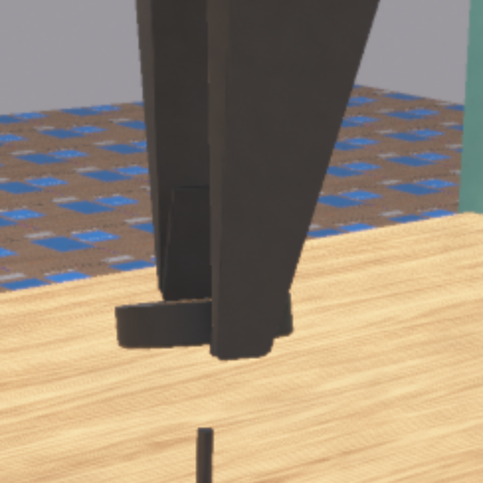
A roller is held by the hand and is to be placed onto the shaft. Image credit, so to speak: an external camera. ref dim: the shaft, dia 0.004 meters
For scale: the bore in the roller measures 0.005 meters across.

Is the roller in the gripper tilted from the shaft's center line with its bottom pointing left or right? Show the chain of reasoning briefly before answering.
Bottom at (206, 341)
10 mm back along its center line: (202, 298)
If it were straight, that would be at (207, 299)
The difference has a component of 4.3 px left
At about 4.35 px/mm, that's 4.3 / 4.35 = 1.0 mm
Its rear end leans asin(1.0 / 10) = 6° that way, so its bottom points right
=> Right
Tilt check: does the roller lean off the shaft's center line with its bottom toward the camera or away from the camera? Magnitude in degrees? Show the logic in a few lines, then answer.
If it were straight, the roller would be seen about 74° from end-on
It's seen about 87° from end-on
Its rear end leans 87 - 74 = 13° away from the camera, so its bottom points toward the camera
=> Toward, 13°
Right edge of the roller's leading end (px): (293, 334)
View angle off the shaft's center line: 72°
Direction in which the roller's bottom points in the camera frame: [0.07, 0.99, 0.11]
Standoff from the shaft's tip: 21.3 mm
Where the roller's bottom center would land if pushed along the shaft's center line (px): (205, 428)
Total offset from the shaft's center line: 1.1 mm
